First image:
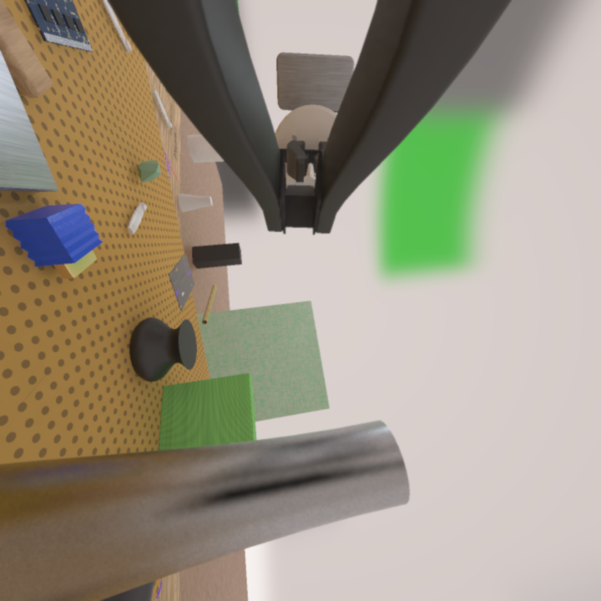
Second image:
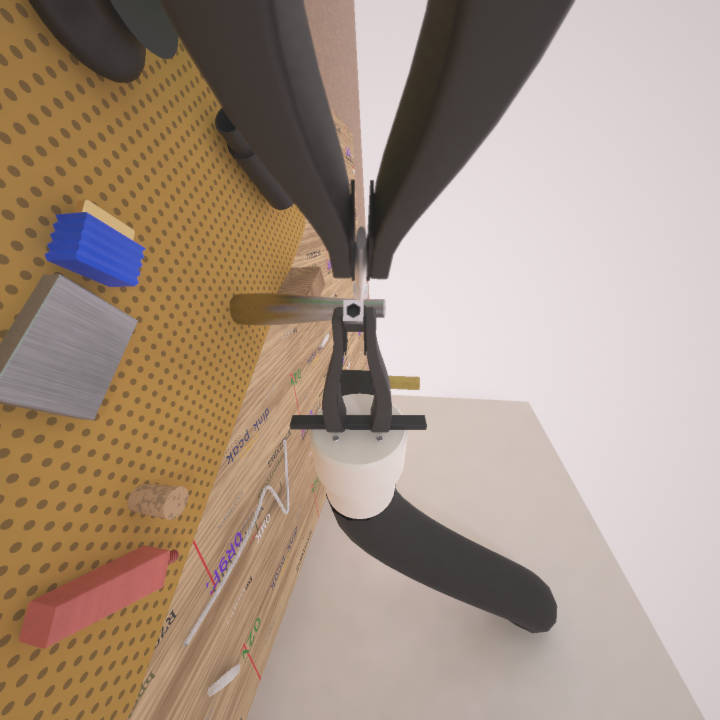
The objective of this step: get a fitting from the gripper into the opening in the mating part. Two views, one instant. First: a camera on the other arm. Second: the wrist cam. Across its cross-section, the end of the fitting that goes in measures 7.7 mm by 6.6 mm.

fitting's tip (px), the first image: (309,183)
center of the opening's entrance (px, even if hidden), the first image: (300,196)
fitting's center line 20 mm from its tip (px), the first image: (310,176)
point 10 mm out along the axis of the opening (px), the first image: (301,191)
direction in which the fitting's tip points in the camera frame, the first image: [-0.03, 0.60, -0.80]
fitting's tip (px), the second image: (360,294)
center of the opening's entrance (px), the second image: (353,310)
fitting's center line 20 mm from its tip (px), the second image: (360,275)
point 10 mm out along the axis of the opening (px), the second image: (352,304)
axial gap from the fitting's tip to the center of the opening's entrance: 26.0 mm
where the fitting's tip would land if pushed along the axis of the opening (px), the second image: (361,311)
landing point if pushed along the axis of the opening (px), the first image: (310,195)

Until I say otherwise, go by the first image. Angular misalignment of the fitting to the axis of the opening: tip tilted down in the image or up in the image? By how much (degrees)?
0 degrees

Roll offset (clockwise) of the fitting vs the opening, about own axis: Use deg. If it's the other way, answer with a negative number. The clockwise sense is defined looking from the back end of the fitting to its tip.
0

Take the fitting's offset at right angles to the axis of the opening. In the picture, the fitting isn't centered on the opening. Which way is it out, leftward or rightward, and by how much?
Rightward, 4.5 mm

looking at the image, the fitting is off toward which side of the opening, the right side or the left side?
the right side

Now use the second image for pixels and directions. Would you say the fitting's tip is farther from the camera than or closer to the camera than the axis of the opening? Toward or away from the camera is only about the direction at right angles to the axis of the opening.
closer

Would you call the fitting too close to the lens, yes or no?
Yes
